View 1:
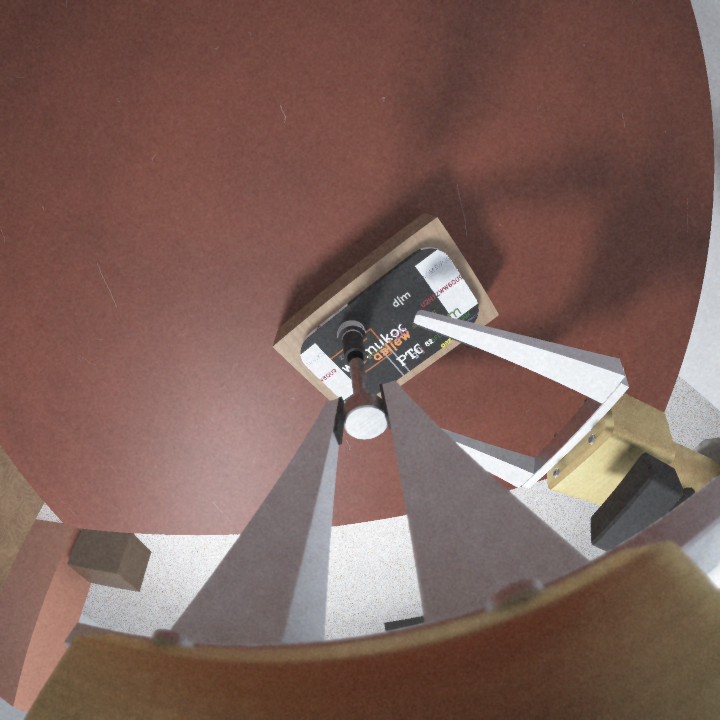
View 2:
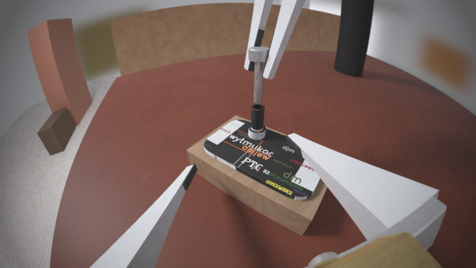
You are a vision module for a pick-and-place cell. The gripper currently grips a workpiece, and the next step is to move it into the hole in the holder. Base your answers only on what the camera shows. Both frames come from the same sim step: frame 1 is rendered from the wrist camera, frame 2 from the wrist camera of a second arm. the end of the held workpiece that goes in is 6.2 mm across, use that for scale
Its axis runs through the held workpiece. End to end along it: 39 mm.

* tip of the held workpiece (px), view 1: (356, 363)
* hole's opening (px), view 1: (355, 358)
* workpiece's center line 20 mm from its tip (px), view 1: (360, 390)
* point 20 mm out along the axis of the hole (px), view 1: (359, 383)
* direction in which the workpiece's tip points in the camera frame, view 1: [-0.10, -0.48, 0.87]
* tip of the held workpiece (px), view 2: (257, 101)
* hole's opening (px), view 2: (258, 107)
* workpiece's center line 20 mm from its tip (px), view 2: (258, 75)
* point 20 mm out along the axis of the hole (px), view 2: (258, 82)
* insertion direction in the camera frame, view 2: [0.01, 0.81, 0.59]
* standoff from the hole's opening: 4.7 mm
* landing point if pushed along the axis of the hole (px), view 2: (257, 107)
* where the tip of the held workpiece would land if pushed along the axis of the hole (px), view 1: (355, 358)

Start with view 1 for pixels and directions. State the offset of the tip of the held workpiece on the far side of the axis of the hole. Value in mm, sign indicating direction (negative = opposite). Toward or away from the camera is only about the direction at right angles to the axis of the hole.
0.3

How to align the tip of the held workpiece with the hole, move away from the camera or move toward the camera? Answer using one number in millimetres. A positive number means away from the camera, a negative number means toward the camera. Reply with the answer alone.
-0.3

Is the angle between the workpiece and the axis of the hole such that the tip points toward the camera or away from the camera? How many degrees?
0.0°

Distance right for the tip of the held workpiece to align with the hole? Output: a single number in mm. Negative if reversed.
0.0
